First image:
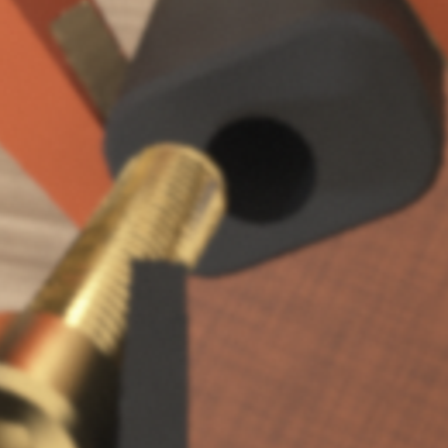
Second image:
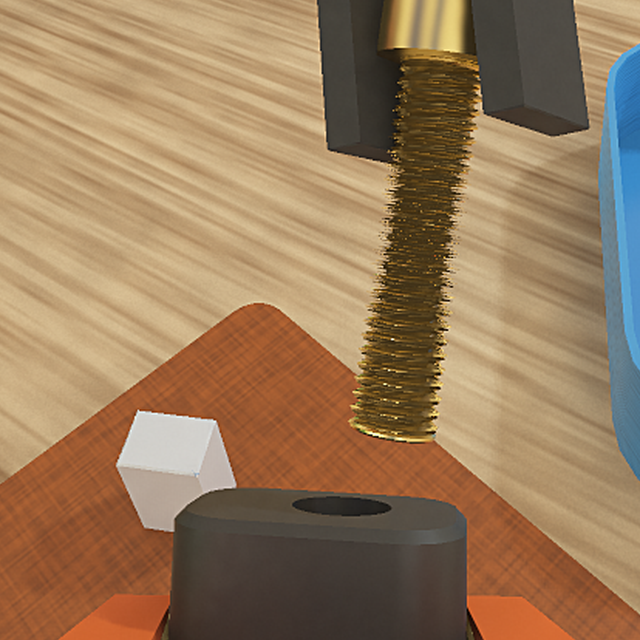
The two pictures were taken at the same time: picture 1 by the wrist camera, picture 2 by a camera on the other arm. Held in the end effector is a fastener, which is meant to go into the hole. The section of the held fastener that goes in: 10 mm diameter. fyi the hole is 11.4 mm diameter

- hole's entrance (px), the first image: (258, 170)
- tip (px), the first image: (175, 191)
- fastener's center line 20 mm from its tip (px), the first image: (114, 282)
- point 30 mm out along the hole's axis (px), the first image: (230, 311)
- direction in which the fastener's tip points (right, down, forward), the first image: [0.27, -0.23, 0.93]
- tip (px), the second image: (391, 432)
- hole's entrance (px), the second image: (341, 505)
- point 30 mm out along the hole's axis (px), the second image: (348, 241)
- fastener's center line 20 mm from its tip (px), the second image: (417, 252)
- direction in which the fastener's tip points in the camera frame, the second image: [-0.15, 0.99, -0.09]
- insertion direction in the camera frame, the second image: [-0.03, 0.99, -0.17]
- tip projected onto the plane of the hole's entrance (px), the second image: (390, 516)
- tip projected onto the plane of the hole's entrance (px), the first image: (186, 155)

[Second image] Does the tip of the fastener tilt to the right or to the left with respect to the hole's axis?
left

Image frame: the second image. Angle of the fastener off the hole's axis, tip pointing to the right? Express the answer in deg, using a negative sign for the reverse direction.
-7

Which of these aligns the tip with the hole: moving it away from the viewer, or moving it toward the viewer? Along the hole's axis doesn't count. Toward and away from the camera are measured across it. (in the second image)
away

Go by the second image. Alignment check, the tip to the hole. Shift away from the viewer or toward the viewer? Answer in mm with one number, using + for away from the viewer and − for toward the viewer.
4.7

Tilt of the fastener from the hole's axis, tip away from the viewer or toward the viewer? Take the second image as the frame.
away

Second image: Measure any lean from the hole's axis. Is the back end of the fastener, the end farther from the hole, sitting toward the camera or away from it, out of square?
Toward the camera

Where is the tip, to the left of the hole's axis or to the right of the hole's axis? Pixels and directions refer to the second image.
right

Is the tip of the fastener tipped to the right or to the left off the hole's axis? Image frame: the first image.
right

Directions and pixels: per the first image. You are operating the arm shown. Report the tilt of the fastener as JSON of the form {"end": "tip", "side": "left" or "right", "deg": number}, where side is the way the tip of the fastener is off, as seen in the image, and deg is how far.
{"end": "tip", "side": "right", "deg": 8}
